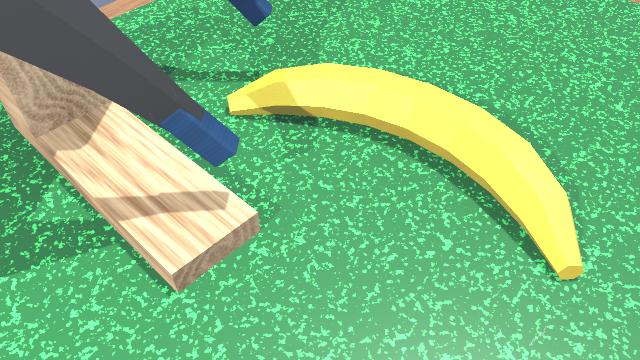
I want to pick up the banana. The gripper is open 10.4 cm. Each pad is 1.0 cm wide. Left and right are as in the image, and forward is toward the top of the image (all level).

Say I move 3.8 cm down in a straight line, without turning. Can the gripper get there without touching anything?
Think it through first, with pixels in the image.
Path of the gripper's tip: (248, 73) to (255, 134)
Height above the table: 3.8 cm to 0.0 cm
After 2.2 cm, a finger hits the stepped block at (226, 189).
Answer: No.
